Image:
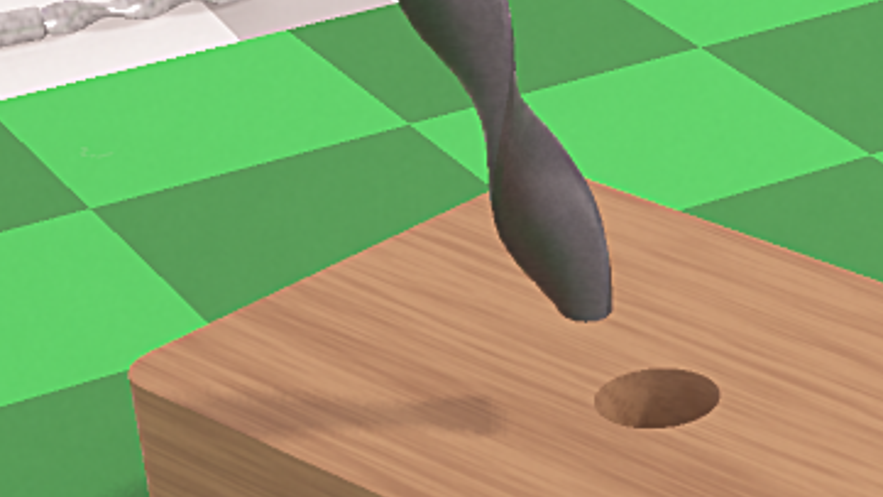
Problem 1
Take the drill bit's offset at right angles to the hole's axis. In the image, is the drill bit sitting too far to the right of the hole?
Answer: No

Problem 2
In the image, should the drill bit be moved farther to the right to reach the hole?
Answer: Yes

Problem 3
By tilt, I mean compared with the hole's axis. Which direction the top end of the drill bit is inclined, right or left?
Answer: It is inclined to the left.

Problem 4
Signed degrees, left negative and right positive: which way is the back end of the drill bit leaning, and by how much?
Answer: -17°

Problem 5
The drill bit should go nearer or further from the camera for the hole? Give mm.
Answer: Further, 2.1 mm.

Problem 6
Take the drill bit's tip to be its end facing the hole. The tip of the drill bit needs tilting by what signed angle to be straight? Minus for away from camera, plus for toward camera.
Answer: -4°

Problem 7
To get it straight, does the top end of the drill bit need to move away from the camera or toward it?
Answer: Toward

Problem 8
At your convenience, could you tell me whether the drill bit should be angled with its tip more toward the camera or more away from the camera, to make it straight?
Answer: Away
